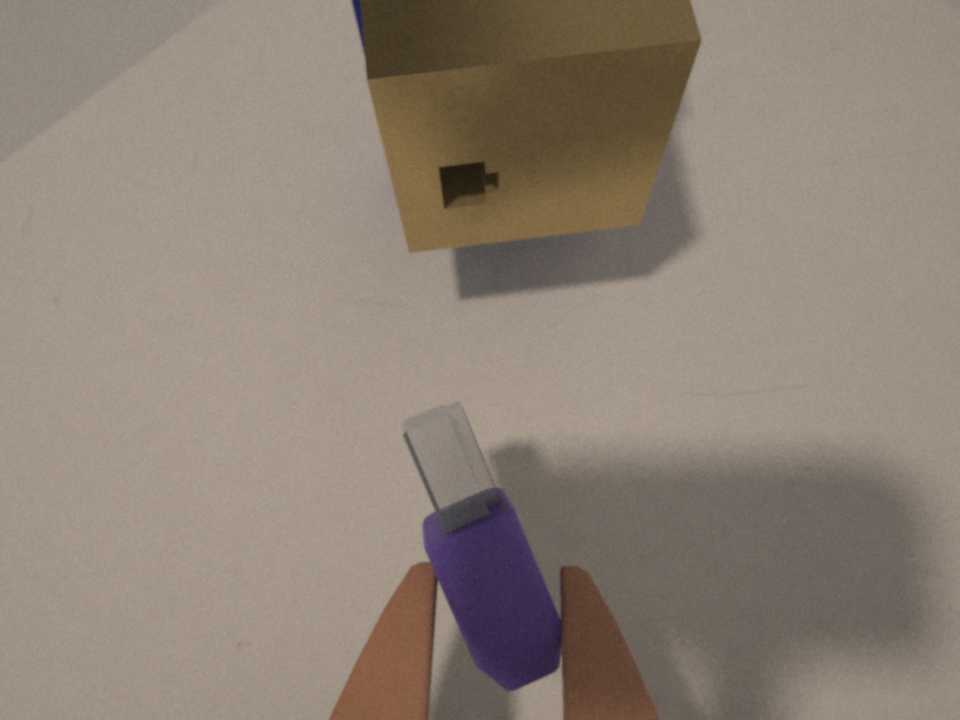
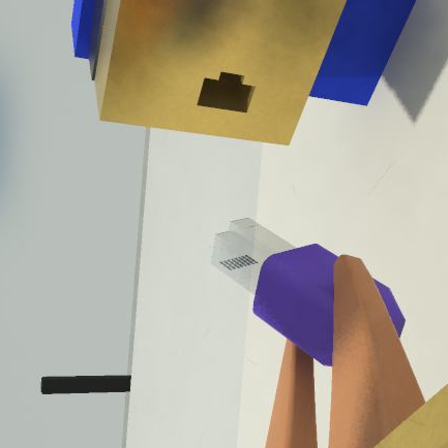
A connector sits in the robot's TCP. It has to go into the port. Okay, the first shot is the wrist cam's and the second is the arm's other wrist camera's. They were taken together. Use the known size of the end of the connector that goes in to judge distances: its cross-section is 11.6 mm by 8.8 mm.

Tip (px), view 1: [423, 417]
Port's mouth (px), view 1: [463, 186]
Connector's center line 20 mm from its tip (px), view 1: [477, 545]
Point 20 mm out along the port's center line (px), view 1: [478, 296]
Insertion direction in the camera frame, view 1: [-0.12, -0.93, 0.35]
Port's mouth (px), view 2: [226, 95]
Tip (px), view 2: [234, 243]
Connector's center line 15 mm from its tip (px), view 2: [285, 277]
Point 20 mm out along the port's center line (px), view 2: [244, 148]
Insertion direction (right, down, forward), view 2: [-0.26, -0.73, 0.63]
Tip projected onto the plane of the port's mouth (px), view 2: [201, 129]
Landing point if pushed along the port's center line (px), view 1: [400, 181]

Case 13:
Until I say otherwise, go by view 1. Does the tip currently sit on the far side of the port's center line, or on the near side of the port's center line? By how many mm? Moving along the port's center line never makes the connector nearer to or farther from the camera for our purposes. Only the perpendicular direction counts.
3.3 mm to the near side

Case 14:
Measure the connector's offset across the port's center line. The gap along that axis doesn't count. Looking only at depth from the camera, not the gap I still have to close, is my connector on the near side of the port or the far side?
It's on the near side.

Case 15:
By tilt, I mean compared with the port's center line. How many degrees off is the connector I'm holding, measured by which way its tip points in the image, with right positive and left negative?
-16°

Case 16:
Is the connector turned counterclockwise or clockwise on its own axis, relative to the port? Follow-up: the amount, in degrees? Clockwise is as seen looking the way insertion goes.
1 degree clockwise

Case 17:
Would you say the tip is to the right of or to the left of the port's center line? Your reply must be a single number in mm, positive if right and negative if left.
-10.0

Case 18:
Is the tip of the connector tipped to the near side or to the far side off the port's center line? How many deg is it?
26 degrees to the near side
